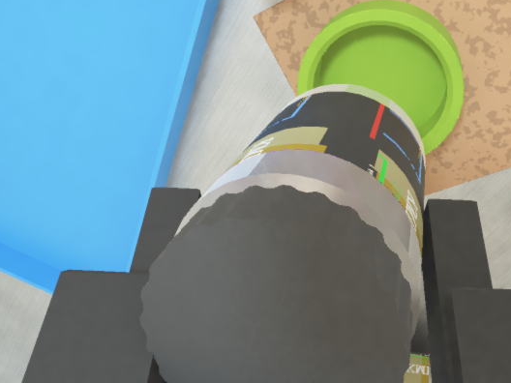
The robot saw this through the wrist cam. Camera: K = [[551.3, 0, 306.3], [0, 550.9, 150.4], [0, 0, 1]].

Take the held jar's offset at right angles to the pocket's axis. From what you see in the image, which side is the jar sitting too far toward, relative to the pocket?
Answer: The left
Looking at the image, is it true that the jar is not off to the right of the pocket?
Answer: Yes
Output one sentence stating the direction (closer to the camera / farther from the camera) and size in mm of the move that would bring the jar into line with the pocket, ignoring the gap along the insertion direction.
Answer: Move it 5.4 mm closer to the camera.
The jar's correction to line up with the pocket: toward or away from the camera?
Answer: Toward
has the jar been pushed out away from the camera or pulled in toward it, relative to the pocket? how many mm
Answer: pushed out away from the camera, 5.4 mm
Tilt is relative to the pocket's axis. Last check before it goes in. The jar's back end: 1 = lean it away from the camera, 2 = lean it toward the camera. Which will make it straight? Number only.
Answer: 1
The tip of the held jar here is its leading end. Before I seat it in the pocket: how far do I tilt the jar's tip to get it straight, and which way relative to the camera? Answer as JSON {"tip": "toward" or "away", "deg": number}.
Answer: {"tip": "toward", "deg": 5}
